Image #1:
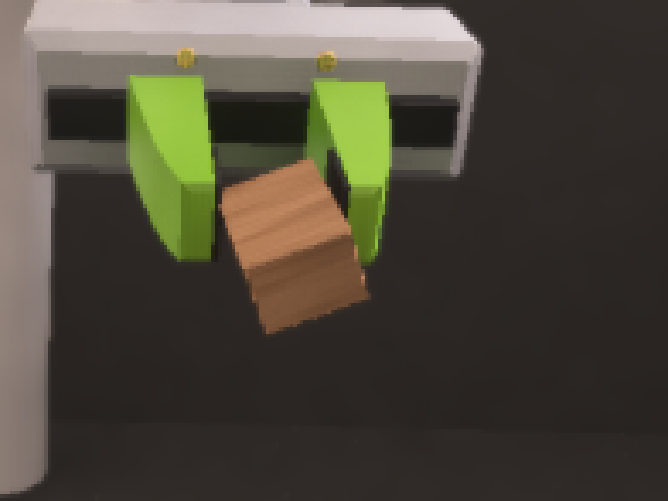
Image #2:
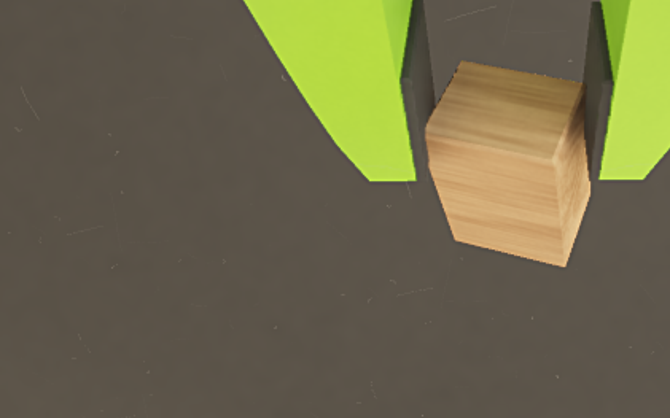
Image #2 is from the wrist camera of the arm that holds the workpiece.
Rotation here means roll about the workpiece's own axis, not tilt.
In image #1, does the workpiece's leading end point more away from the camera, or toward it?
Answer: toward
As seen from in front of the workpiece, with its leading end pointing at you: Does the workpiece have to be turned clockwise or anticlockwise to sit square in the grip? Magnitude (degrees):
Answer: 20° clockwise
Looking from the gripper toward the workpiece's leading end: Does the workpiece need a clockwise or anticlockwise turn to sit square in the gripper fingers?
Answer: anticlockwise
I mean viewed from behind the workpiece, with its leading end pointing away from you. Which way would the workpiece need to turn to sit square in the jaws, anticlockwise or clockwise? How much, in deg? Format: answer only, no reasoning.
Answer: 20° anticlockwise
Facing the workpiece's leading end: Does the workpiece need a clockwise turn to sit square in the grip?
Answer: yes
